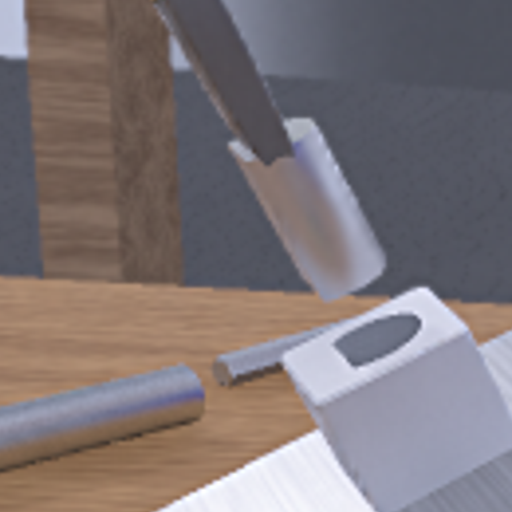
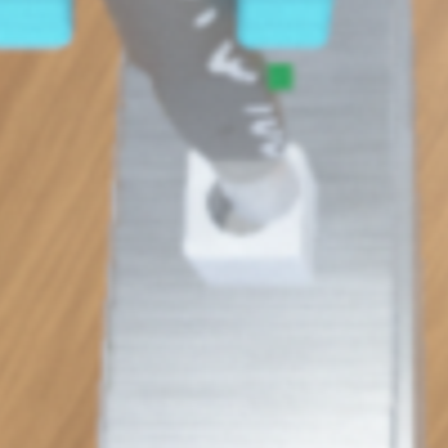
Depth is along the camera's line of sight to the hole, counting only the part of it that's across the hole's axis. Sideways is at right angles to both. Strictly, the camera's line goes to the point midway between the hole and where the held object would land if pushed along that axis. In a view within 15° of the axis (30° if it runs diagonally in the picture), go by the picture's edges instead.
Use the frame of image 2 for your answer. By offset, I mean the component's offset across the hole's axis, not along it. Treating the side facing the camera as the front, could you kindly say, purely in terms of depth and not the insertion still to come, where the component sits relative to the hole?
In front of it
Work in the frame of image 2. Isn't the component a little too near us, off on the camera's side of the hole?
Yes
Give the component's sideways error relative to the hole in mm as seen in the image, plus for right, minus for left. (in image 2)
+3.4 mm
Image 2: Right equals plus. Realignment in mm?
-3.4 mm
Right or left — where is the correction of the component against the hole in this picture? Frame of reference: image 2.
Left
